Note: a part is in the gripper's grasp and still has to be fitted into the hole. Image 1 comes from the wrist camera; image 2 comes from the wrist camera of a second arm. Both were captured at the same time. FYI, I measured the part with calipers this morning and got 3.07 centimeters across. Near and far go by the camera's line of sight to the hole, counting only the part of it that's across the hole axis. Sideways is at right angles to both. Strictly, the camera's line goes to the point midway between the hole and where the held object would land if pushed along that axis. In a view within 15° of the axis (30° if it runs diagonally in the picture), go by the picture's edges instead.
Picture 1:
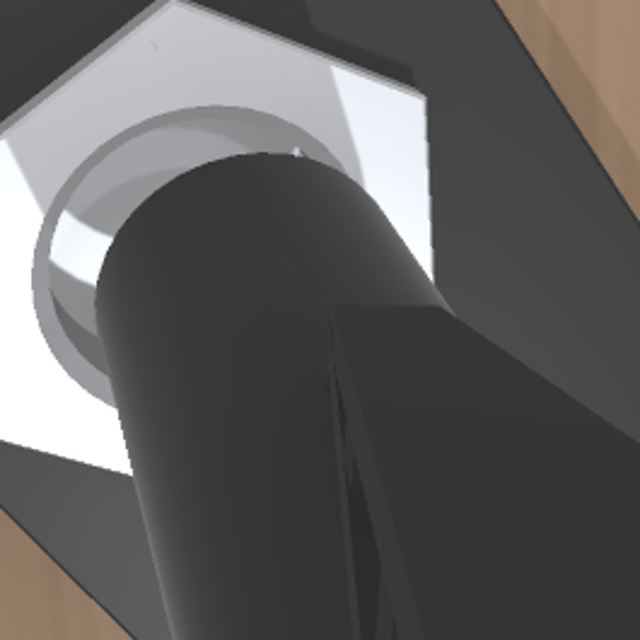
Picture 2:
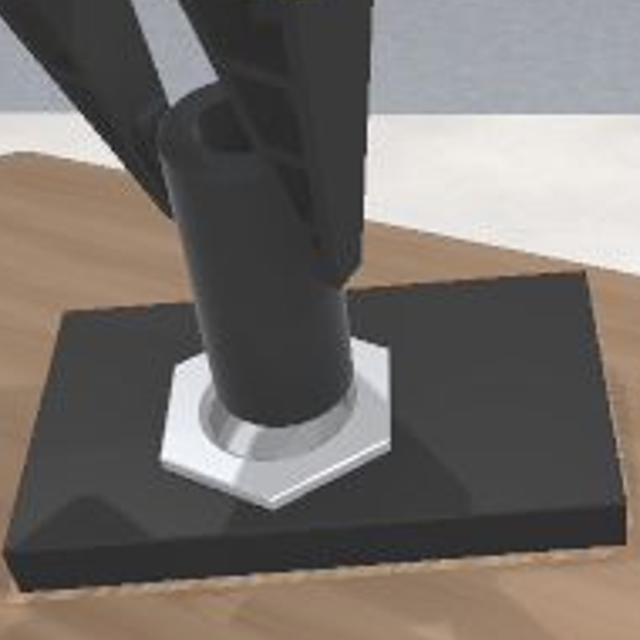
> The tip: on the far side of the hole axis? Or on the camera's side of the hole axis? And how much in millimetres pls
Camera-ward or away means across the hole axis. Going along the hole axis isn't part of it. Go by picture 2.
2 mm to the far side
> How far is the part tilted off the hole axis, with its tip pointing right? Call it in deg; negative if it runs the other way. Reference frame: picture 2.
-1
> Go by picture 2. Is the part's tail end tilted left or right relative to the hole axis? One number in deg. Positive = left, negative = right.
-1
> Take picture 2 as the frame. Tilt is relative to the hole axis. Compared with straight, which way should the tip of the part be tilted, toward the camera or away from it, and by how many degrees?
Toward the camera, 4°
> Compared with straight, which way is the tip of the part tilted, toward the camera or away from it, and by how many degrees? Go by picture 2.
Away from the camera, 4°
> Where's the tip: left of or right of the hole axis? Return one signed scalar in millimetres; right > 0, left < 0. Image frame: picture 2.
3
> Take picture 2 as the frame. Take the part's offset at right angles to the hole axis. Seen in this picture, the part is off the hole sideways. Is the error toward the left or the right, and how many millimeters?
Toward the right, 3 mm
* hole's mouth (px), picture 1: (203, 270)
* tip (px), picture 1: (249, 295)
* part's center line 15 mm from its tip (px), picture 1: (287, 379)
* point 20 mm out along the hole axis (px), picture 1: (255, 362)
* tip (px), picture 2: (283, 372)
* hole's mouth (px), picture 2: (277, 401)
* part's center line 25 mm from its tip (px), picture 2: (269, 293)
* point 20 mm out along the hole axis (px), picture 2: (263, 335)
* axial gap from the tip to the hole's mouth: 6 mm
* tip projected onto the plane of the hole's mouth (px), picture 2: (287, 392)
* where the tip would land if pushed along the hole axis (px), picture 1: (234, 270)
